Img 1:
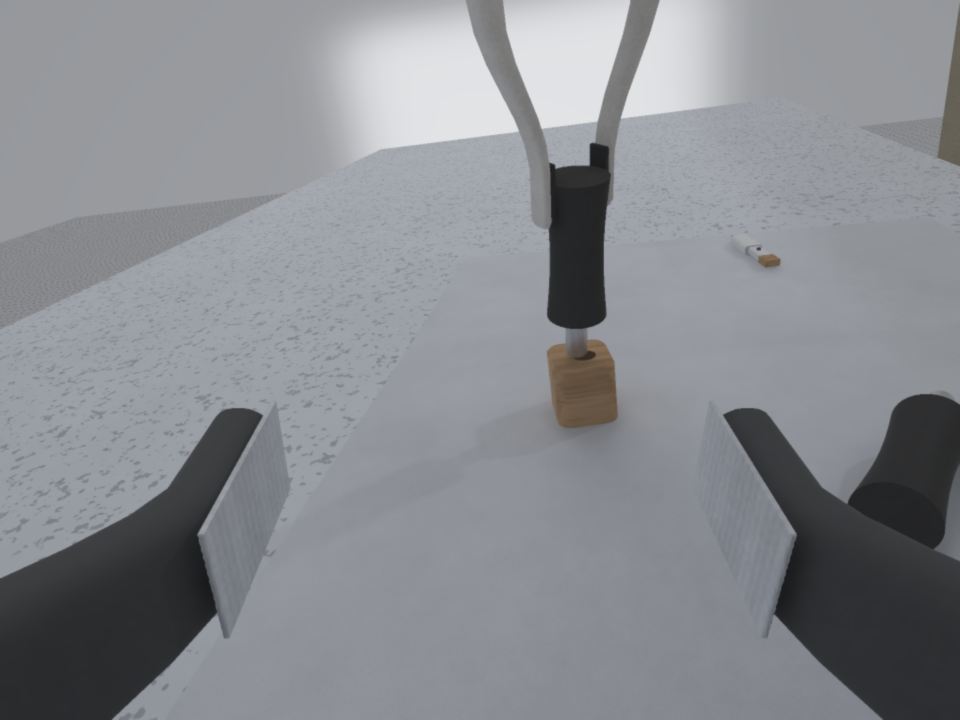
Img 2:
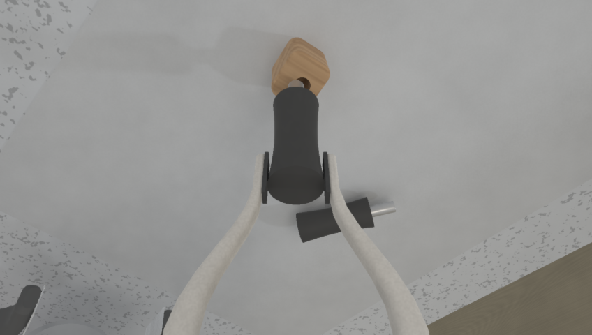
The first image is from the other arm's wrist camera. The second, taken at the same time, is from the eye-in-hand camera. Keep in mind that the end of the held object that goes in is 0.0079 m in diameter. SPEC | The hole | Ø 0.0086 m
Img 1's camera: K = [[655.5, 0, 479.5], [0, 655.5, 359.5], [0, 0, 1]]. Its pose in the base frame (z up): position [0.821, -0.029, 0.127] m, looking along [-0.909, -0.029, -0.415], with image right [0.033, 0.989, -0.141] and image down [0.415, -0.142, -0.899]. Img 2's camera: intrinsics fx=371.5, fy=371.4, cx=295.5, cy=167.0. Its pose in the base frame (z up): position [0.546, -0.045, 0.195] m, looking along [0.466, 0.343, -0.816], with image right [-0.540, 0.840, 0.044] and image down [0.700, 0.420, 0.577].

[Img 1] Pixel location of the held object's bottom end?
(576, 351)
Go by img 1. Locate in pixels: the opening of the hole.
(584, 355)
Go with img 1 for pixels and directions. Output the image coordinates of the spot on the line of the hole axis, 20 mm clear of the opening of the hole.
(579, 304)
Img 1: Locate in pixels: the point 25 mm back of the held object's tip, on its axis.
(576, 291)
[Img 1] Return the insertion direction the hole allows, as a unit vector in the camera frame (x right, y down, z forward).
[0.14, 0.90, 0.41]
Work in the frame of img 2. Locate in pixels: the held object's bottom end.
(295, 86)
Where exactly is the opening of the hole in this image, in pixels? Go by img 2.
(301, 85)
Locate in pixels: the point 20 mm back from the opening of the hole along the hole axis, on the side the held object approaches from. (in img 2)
(304, 103)
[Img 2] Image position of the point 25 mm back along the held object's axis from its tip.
(295, 118)
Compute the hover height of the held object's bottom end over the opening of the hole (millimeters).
2
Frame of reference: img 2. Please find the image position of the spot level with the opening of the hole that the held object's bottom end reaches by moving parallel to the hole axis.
(295, 84)
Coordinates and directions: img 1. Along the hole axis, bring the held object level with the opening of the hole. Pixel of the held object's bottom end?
(577, 357)
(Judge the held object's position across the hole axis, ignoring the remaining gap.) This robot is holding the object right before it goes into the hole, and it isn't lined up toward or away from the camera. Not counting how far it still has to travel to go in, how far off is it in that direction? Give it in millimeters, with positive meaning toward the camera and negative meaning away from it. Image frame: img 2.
+1 mm
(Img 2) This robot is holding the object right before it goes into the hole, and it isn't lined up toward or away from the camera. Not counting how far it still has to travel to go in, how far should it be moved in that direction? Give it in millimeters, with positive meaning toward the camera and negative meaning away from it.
-1 mm
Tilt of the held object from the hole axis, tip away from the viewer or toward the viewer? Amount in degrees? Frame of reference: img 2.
9 degrees toward
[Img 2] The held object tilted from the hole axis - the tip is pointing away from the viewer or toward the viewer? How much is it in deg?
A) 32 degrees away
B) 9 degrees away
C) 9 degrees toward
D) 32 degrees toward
C
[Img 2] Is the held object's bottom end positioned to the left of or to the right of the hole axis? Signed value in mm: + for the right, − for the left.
-3
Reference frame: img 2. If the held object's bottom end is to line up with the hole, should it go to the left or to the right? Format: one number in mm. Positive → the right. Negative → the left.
+3
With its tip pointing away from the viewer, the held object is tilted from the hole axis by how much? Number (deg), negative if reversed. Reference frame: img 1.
+9
